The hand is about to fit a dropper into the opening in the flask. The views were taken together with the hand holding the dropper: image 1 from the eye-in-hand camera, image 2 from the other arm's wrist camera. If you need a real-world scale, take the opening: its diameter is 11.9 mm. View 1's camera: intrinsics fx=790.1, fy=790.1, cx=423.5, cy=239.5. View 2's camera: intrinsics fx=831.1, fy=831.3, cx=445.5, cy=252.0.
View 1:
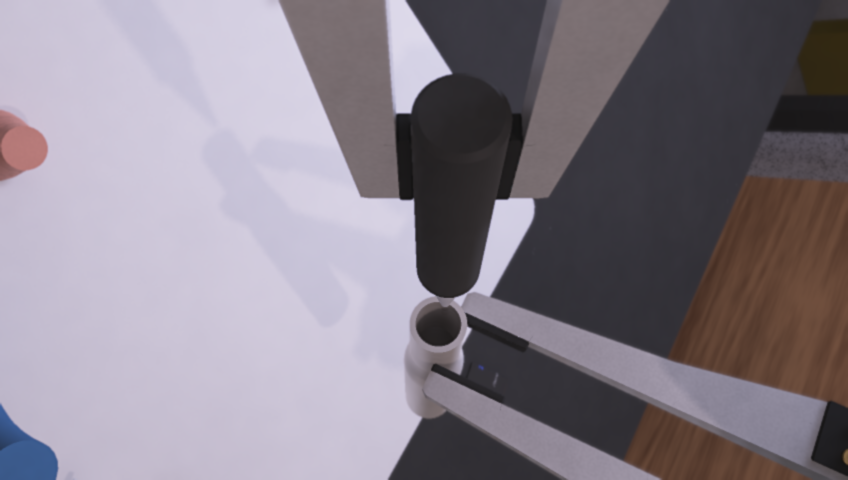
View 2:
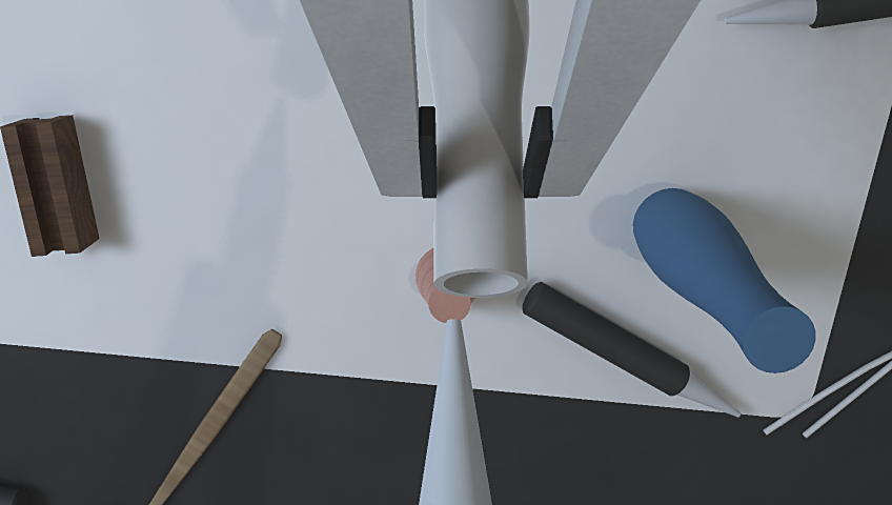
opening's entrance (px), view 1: (438, 323)
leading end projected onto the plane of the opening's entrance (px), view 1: (444, 308)
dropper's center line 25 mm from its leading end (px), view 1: (447, 273)
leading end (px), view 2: (453, 320)
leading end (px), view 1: (445, 302)
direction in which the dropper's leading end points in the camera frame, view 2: [0.00, -0.94, 0.33]
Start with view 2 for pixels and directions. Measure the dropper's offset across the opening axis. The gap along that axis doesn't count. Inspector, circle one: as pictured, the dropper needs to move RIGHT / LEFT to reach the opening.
Right
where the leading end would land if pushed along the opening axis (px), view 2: (453, 284)
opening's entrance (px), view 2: (480, 284)
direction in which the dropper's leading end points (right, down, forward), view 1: [0.00, 0.34, 0.94]
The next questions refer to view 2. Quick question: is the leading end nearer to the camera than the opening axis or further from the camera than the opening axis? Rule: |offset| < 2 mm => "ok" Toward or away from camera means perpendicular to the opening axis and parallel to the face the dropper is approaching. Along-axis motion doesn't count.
ok
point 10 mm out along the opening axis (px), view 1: (439, 314)
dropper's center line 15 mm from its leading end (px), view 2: (454, 416)
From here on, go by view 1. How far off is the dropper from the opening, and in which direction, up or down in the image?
4.0 mm up
